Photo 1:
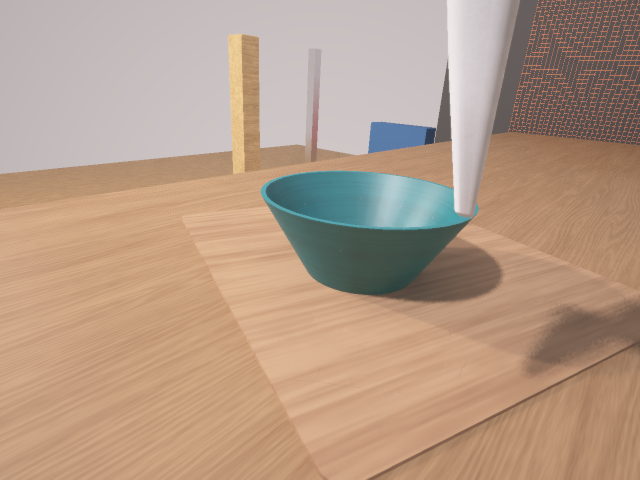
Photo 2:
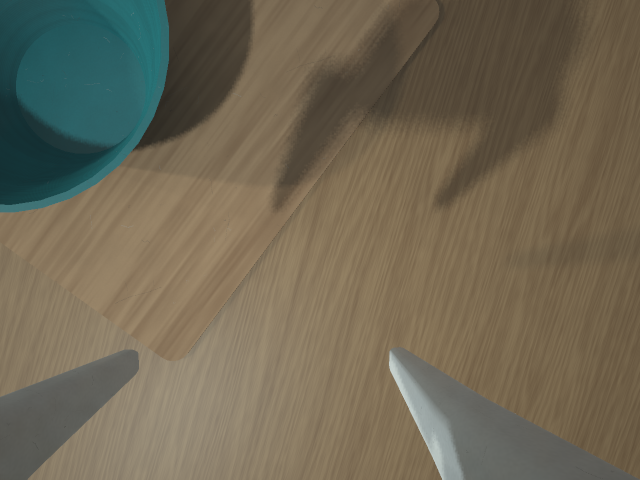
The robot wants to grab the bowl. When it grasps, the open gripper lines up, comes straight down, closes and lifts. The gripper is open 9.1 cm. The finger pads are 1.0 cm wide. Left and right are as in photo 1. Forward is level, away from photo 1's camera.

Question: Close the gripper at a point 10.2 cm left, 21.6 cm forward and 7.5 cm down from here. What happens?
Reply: It's held firmly, and lifts cleanly.
